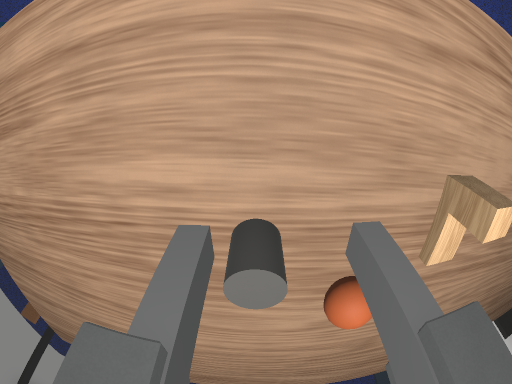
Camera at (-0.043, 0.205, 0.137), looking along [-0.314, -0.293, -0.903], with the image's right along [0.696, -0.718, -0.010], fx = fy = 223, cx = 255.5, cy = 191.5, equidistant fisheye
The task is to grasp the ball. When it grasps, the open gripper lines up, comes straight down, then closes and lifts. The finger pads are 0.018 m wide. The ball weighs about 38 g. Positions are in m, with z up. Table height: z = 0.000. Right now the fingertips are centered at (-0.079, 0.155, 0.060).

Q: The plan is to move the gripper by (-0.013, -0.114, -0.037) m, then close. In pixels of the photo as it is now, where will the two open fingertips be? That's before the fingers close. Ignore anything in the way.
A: (321, 295) and (384, 286)

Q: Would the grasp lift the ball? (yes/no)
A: yes

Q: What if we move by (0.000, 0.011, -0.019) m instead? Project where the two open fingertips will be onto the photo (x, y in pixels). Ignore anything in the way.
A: (203, 205) and (325, 204)

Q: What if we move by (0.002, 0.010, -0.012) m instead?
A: (203, 211) and (334, 210)
